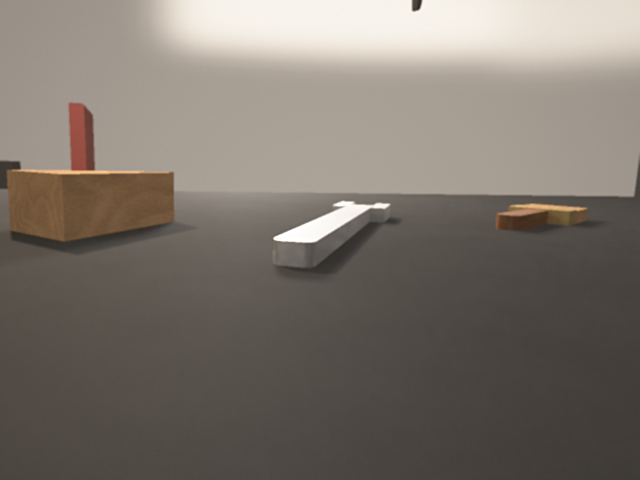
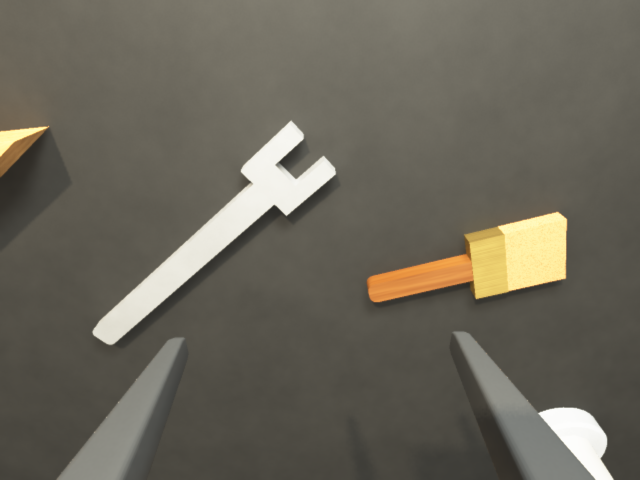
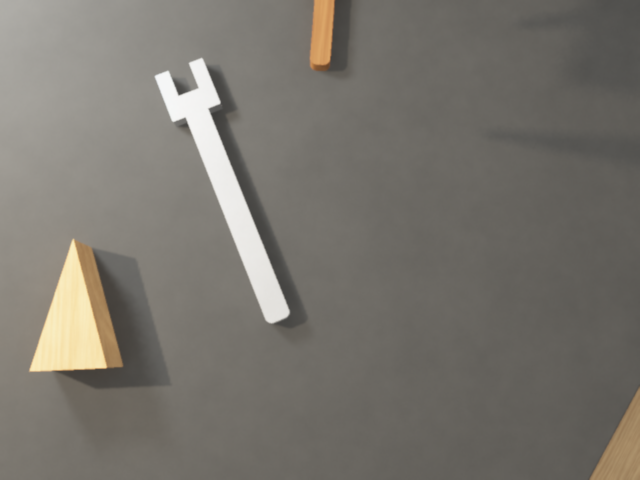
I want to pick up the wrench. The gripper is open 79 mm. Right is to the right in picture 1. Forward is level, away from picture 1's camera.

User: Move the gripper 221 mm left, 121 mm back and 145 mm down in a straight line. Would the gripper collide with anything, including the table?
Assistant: No.
